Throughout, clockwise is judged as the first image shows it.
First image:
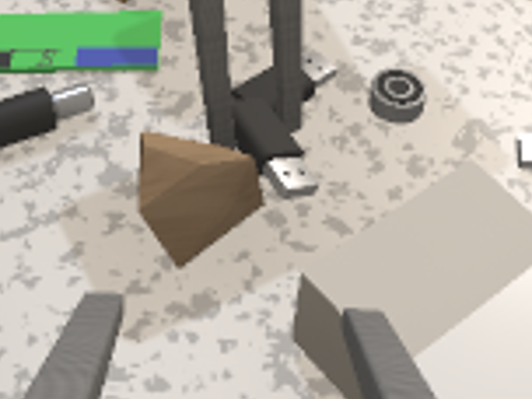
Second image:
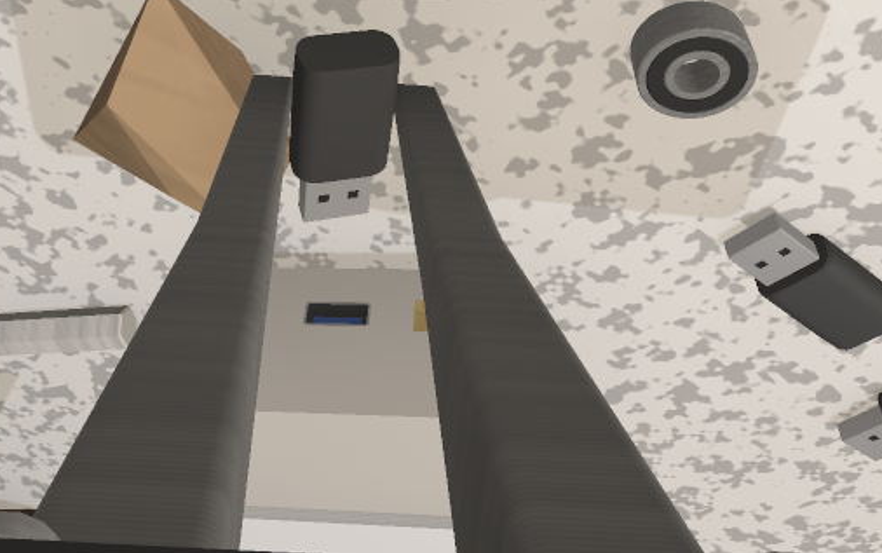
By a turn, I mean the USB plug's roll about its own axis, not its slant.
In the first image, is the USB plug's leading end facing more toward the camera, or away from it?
toward
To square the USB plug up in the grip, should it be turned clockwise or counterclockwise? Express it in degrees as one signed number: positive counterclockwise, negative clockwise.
15
